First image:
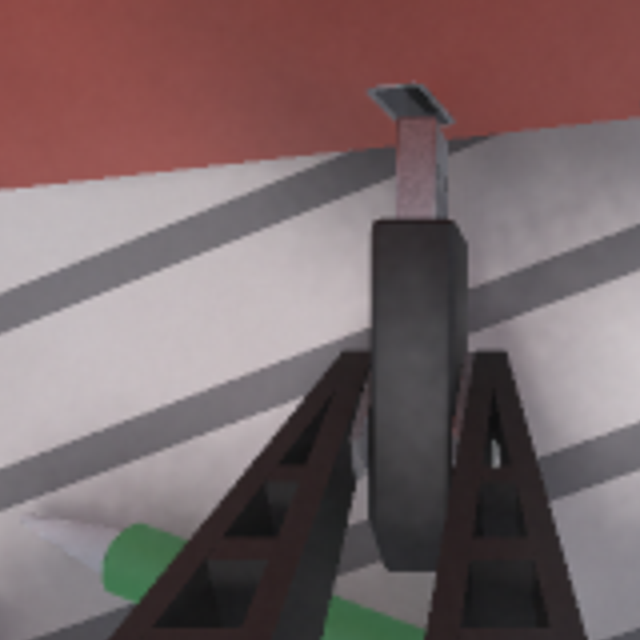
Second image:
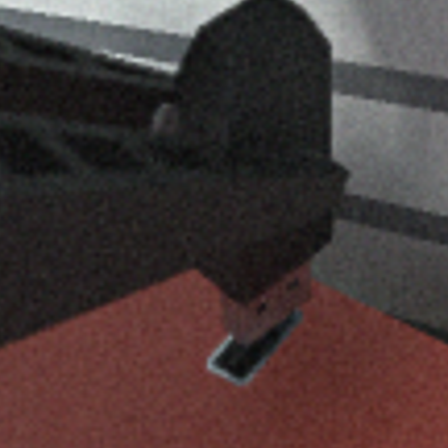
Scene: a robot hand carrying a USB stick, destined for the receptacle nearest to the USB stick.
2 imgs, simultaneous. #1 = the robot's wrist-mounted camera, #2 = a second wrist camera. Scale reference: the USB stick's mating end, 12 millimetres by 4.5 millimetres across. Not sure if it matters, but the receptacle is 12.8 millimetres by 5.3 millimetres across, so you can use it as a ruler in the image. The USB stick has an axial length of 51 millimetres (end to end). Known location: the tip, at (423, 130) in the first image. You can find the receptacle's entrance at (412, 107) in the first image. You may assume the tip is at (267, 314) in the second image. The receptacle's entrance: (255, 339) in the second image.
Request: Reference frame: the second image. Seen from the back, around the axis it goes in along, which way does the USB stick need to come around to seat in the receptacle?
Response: Counterclockwise

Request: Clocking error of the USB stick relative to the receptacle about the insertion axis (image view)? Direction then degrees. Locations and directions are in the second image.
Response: CW 10.3 deg

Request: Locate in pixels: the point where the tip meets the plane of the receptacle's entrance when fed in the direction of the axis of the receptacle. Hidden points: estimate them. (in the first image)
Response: (422, 116)

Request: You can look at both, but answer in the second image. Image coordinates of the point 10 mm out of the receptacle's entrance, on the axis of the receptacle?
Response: (245, 292)

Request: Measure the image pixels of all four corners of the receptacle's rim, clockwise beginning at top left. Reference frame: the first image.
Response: (371, 90), (416, 84), (450, 122), (408, 127)

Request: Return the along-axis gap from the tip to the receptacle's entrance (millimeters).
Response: 1.8

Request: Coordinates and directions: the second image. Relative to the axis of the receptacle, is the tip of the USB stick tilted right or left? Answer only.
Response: Left

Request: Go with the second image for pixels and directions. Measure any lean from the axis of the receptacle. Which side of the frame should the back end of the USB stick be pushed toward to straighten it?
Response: Left

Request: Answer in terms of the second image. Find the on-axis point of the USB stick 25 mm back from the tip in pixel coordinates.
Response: (260, 184)

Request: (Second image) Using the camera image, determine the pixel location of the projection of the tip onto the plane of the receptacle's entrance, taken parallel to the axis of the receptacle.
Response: (268, 322)

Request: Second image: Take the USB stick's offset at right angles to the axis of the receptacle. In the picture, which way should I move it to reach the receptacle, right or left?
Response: left

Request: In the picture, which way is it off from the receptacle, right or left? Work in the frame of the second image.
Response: right

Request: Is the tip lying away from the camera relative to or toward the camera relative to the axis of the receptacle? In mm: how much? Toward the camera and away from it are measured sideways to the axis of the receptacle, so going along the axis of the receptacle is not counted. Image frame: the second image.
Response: 2.4 mm away

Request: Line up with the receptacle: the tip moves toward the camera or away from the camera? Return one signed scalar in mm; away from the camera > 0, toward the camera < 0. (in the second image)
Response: -2.4

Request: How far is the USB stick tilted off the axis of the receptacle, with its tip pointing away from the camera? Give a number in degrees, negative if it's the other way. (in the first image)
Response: -4.0

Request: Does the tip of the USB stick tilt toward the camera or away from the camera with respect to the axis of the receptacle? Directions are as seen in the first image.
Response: Toward
